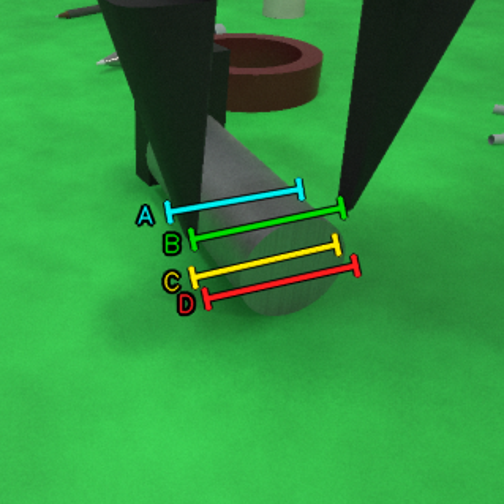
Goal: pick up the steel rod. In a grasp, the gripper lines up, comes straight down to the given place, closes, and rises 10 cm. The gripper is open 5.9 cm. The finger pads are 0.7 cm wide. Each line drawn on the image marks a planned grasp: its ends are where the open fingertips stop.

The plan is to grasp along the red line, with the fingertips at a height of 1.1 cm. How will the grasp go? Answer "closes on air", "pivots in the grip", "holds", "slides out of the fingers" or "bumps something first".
pivots in the grip
